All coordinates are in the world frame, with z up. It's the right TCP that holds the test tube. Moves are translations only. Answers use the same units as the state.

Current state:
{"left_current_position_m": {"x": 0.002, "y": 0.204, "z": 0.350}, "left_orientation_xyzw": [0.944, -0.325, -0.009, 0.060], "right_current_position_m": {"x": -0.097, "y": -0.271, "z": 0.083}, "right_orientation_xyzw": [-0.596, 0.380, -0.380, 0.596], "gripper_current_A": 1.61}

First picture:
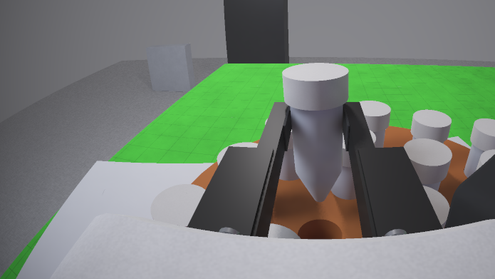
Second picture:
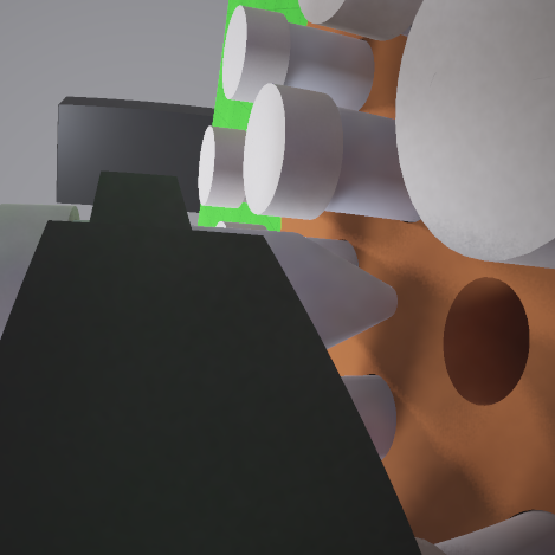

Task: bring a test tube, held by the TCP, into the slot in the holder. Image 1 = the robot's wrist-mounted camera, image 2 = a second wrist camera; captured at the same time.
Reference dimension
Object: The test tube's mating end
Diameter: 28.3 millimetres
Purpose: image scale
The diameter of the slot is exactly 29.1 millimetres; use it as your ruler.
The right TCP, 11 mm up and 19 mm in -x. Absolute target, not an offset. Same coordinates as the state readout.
{"x": -0.116, "y": -0.271, "z": 0.094}
